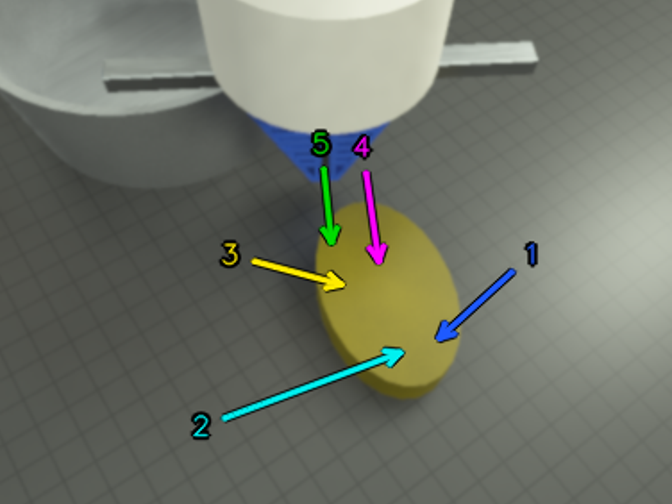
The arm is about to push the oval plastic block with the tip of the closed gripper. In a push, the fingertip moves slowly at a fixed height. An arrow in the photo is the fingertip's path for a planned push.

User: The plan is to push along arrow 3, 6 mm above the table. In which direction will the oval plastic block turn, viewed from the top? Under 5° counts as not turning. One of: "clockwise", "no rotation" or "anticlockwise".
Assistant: no rotation
